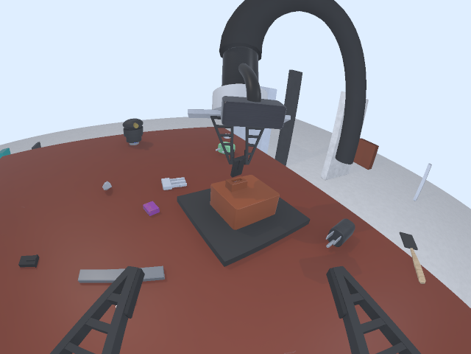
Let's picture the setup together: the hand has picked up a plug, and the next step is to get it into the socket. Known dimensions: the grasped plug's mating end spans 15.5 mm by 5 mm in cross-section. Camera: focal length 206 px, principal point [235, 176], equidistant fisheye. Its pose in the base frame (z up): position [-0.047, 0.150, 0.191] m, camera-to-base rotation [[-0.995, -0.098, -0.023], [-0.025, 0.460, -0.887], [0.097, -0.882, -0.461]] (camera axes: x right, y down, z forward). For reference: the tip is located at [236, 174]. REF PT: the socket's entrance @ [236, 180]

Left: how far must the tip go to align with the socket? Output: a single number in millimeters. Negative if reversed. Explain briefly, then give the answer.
Tip at [236, 174], socket at [236, 180]
Gap along the axis ≈ 6.6 mm
Pushed straight in, it lands at [235, 179]
Its miss has a component of 1.4 px left
Scale that way ≈ 0.74 px/mm
Offset = 1.4 / 0.74 = 1.9 mm
So: -1.9
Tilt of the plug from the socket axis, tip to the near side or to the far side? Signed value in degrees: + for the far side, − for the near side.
18
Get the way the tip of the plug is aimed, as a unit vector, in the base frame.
[0.07, -0.32, -0.95]
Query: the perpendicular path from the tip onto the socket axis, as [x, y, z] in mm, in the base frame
[-1.8, 2.8, 0.0]
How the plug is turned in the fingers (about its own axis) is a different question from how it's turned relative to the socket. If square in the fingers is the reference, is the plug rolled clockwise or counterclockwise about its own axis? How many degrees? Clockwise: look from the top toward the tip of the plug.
Can't tell exactly from this view: somewhere between 2° clockwise and 39° counterclockwise. I'd look again from closer, or from another side.
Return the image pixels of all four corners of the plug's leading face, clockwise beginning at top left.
[230, 175], [239, 171], [241, 174], [232, 177]
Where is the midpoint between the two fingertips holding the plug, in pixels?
[239, 164]
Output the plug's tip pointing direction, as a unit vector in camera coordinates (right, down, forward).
[-0.15, 0.68, 0.72]
